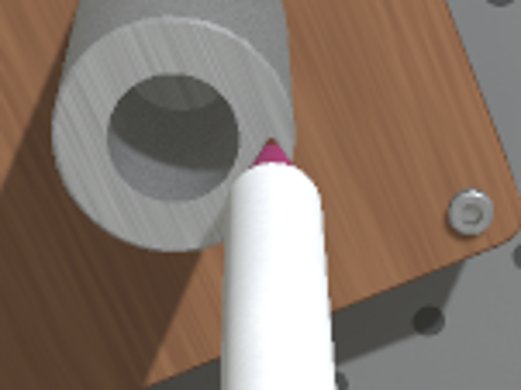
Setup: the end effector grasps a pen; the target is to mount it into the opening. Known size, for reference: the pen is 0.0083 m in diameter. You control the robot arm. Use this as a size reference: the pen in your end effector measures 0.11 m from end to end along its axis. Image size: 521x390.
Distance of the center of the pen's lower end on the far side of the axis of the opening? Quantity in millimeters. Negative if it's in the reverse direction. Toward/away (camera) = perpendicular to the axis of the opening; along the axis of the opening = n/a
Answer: 0.0
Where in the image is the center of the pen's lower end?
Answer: (271, 141)
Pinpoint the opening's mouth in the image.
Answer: (173, 138)
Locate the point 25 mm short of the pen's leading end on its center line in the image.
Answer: (273, 237)
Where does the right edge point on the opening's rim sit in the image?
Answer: (239, 140)
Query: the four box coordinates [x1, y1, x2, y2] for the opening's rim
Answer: [107, 73, 239, 202]
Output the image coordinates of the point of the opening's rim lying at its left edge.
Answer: (106, 137)
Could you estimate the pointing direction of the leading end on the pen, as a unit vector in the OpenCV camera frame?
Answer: [0.00, -0.50, 0.86]
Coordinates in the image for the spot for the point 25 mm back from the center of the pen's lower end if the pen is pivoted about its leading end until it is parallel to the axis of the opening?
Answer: (275, 236)
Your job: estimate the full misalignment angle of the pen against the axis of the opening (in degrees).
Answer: 0
